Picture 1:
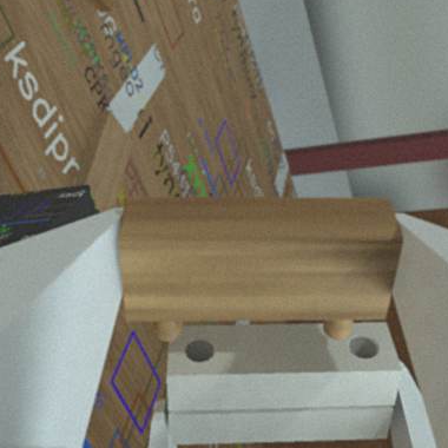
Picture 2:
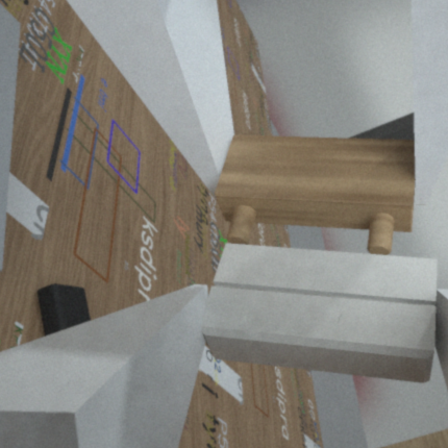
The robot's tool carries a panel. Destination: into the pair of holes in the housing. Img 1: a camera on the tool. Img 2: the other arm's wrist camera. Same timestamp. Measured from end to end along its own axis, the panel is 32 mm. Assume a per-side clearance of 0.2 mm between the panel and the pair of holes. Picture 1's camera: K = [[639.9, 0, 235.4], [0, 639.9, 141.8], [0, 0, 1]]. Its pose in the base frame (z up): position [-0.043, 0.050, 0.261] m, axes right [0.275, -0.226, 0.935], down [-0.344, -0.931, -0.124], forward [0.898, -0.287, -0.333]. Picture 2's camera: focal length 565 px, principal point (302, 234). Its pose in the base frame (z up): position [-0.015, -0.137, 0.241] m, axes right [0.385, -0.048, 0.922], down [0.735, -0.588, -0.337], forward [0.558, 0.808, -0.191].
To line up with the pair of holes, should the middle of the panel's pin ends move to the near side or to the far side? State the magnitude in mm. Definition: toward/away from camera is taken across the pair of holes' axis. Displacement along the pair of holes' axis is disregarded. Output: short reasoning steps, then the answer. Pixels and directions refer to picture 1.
Picture 1: leading end at (252, 331), pair of holes at (282, 347)
Picture 2: leading end at (306, 246), pair of holes at (329, 268)
Let g be the gap along the axis, d the offset away from picture 1's camera, and s the offset to the right in picture 1
s ≈ -6.5 mm
In picture 1 it looks 2.6 mm out along the axis: 0.67 g + 0.74 d + 0.02 s = 2.6
In picture 2 it looks 4.2 mm out along the axis: 0.81 g - 0.55 d + 0.18 s = 4.2
Solving: g = 5.7 mm, d = -1.4 mm
So: 1.4 mm to the far side

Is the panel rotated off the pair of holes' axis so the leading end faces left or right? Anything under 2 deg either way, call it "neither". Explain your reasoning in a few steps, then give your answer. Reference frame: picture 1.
Leading end at (252, 331)
30 mm back along its center line: (259, 224)
If it were straight, that would be at (258, 216)
The difference has a component of 1.9 px right
At about 5.4 px/mm, that's 1.9 / 5.4 = 0.4 mm
Its rear end leans asin(0.4 / 30) = 1° that way, so its leading end points left
So: neither

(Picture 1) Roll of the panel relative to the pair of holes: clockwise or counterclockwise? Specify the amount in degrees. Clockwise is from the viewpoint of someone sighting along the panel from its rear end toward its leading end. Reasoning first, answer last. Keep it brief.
Across its leading end, its midline runs from (154, 331) to (349, 330)
Matched to the pair of holes, that would run from (154, 333) to (349, 329)
So it's rolled about 1° clockwise
So: 1 deg clockwise

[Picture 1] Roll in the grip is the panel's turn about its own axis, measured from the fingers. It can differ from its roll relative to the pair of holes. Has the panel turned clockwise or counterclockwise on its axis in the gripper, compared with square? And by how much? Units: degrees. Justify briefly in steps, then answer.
Across its leading end, its midline runs from (154, 331) to (349, 330)
Square in the fingers, that would run from (155, 327) to (350, 334)
So it's rolled about 3° counterclockwise
So: 3 deg counterclockwise

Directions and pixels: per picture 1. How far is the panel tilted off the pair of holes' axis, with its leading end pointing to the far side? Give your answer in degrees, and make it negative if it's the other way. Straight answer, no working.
4

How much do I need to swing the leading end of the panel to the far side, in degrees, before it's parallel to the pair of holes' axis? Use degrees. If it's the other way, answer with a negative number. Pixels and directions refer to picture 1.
-4

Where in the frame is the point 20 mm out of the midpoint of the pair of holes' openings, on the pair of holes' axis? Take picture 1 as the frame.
(288, 277)

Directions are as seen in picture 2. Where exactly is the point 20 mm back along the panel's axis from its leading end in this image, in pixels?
(318, 184)

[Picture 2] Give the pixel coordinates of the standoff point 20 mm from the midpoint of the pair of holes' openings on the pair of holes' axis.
(340, 206)

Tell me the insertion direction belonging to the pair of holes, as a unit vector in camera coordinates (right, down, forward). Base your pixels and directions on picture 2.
[-0.17, 0.77, -0.62]

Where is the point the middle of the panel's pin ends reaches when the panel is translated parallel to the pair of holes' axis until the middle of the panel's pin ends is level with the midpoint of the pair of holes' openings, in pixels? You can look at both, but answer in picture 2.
(302, 265)

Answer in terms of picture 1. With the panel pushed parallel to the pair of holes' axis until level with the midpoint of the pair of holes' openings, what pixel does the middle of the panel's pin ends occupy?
(251, 349)
